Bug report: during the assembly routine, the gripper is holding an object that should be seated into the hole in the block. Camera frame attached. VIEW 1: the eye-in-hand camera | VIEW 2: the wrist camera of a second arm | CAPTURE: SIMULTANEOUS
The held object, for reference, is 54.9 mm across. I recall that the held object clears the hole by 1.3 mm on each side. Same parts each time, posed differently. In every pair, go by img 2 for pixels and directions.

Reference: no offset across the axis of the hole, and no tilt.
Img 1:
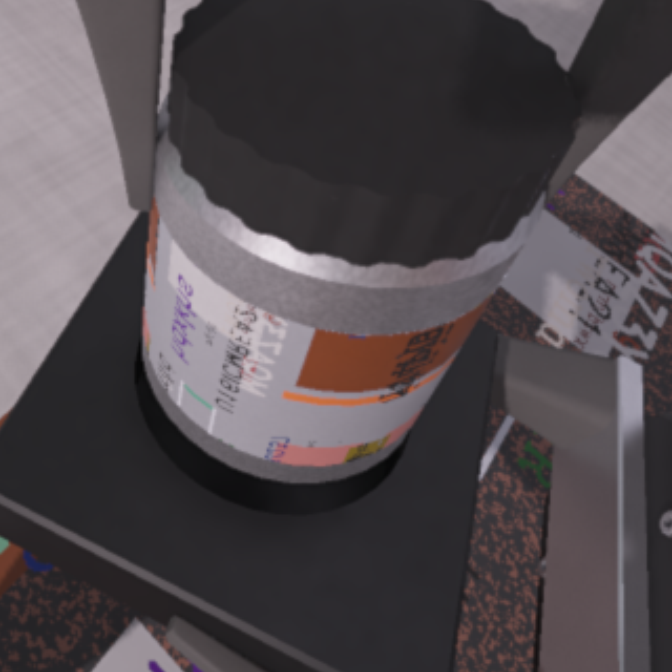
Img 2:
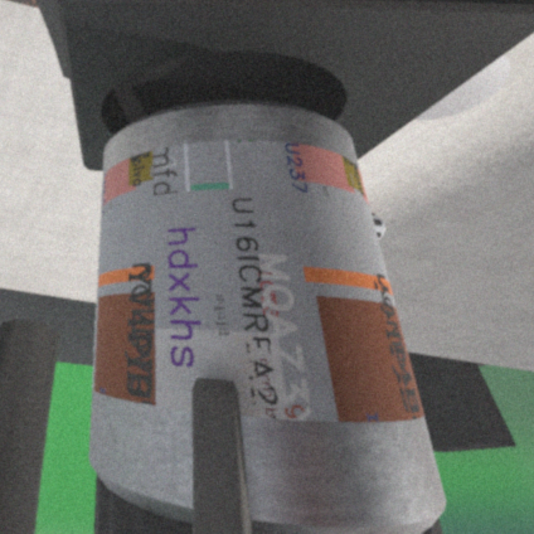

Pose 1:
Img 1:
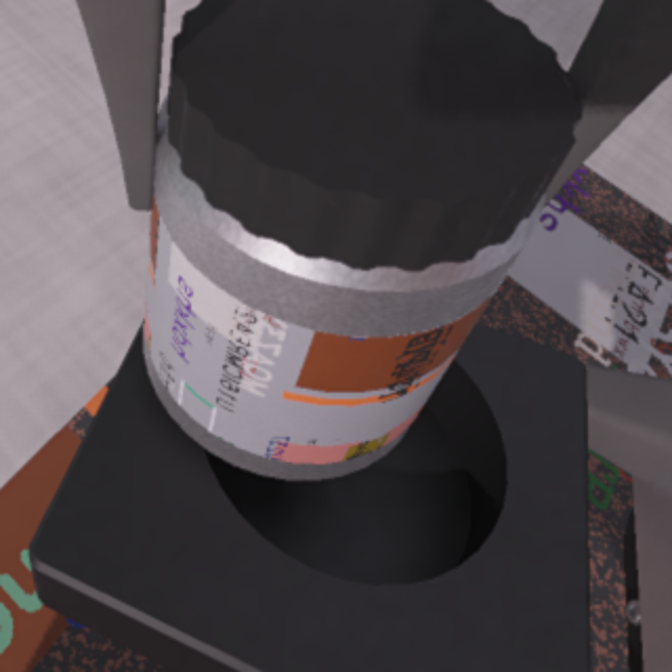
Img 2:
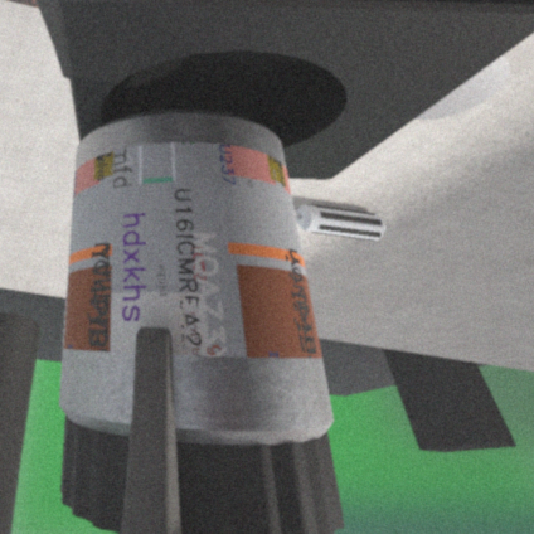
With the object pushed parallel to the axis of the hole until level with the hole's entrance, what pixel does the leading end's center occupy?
(175, 141)

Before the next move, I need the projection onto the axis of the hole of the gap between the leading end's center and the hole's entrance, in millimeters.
2.8

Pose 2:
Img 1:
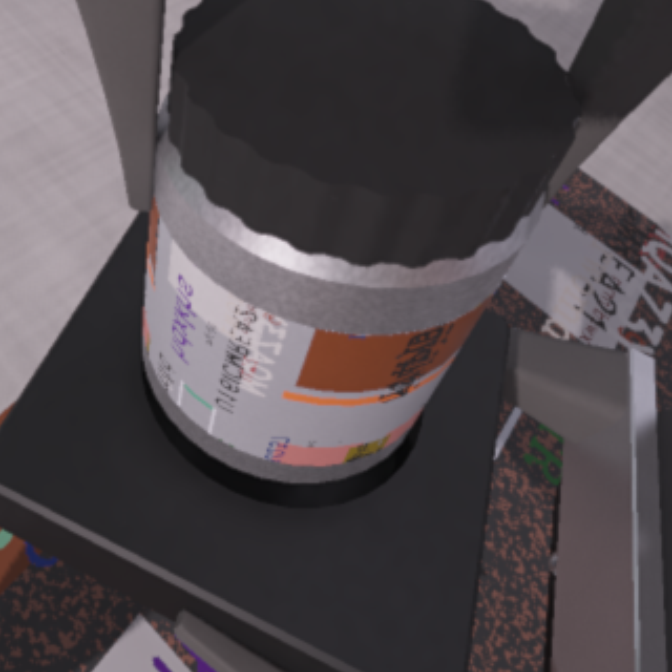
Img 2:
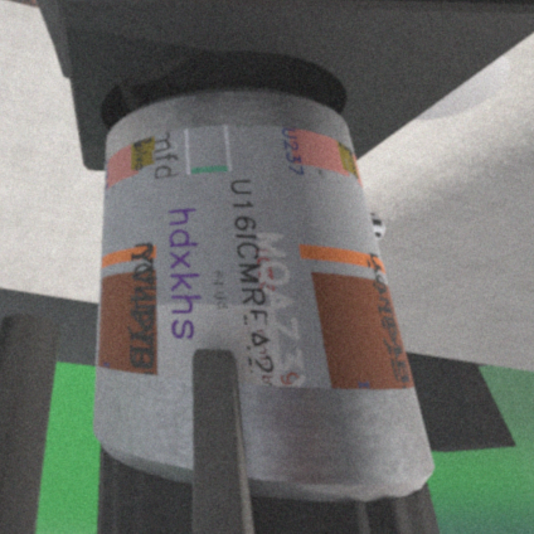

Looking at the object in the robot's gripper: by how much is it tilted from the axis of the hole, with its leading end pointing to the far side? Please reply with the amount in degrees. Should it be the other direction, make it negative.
0

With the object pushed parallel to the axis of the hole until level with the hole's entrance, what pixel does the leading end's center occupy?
(217, 119)

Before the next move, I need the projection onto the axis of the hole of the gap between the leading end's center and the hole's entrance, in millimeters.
5.3
